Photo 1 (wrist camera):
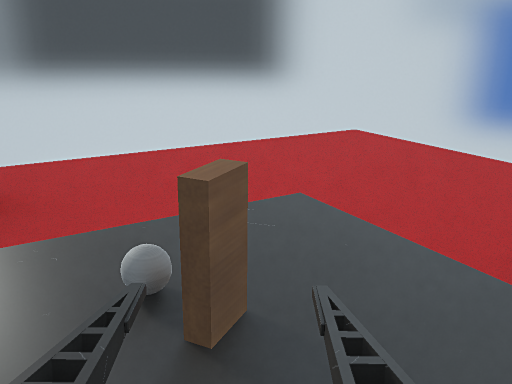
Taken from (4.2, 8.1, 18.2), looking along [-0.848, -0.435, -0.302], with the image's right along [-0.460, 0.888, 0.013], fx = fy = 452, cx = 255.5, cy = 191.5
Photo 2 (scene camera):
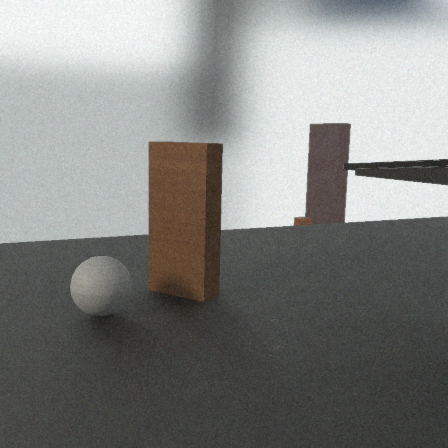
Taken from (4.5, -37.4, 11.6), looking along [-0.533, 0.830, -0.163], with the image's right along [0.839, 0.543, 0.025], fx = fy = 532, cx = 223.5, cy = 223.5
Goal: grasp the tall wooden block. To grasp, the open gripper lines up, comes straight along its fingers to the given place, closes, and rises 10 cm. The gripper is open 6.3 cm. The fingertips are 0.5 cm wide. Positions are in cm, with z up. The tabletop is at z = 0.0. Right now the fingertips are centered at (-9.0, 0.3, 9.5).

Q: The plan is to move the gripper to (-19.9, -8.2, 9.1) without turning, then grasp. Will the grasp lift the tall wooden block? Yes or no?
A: Yes

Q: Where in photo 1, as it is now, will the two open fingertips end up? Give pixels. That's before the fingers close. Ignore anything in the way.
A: (157, 190) and (251, 191)
